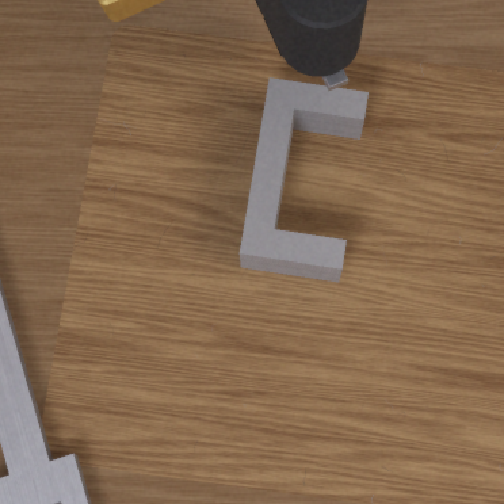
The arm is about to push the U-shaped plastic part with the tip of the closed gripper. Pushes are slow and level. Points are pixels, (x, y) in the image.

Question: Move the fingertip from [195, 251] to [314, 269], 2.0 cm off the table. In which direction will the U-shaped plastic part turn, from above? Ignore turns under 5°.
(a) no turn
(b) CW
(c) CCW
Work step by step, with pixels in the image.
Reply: In the image, it goes mostly right.
The center of mass is at [290, 178].
The push's line passes below the center of mass.
Pushing right, below the center of mass, turns it counterclockwise.
Answer: c
